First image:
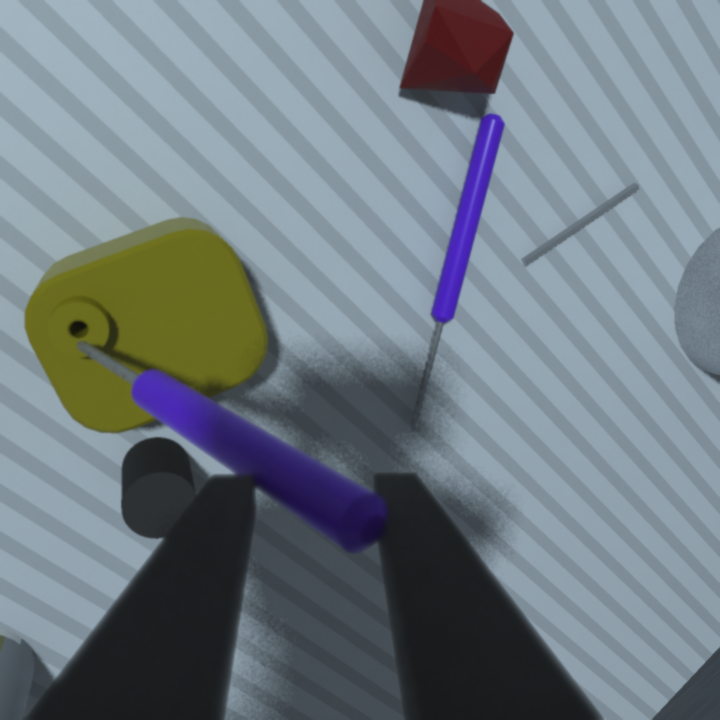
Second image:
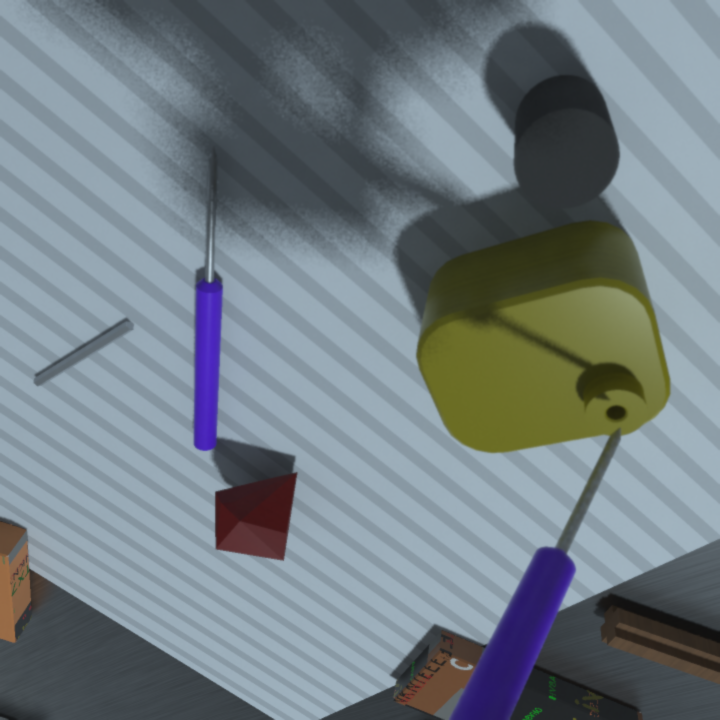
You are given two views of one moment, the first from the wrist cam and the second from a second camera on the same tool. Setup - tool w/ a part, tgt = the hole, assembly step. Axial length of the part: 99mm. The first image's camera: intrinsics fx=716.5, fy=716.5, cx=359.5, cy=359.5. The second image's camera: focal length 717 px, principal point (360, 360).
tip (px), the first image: (77, 342)
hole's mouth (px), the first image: (78, 330)
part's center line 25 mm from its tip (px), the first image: (121, 370)
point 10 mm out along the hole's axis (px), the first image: (75, 341)
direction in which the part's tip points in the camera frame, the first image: [-0.63, -0.23, 0.75]
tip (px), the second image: (620, 428)
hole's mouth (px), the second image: (616, 413)
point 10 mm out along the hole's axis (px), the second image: (621, 445)
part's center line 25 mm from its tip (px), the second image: (581, 508)
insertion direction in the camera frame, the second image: [0.18, -0.57, 0.80]
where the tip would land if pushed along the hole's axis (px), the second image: (616, 409)
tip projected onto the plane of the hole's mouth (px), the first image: (79, 335)
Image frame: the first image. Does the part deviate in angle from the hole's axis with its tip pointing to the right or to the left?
left
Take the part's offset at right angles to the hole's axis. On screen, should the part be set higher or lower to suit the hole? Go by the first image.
higher
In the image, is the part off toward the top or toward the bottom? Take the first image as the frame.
Bottom
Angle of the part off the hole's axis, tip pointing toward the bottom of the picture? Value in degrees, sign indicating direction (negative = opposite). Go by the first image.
0
